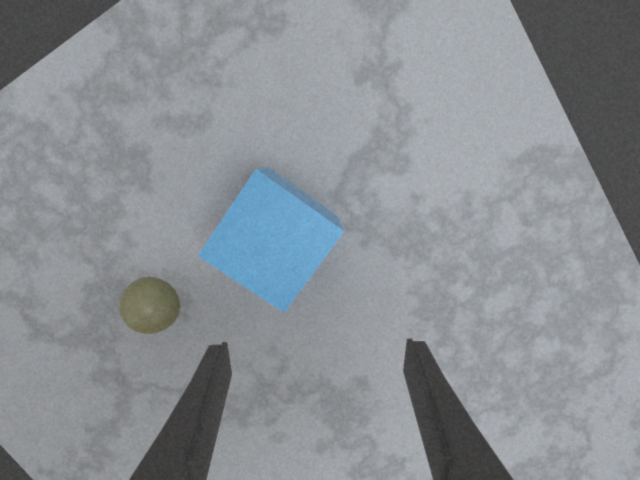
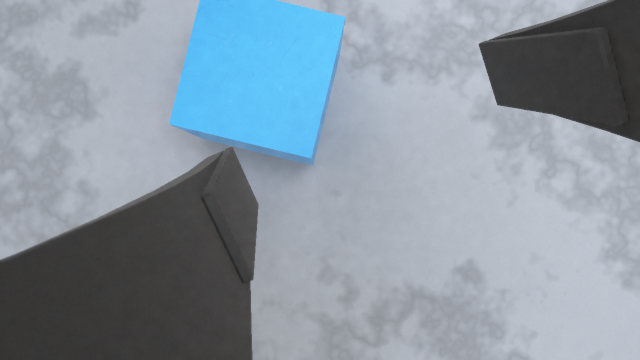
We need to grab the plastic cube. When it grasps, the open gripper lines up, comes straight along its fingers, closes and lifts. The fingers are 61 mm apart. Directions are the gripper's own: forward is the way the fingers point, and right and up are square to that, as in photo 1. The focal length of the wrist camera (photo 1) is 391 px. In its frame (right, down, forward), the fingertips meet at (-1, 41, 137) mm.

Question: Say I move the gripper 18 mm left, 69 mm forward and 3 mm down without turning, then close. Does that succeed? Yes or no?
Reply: No
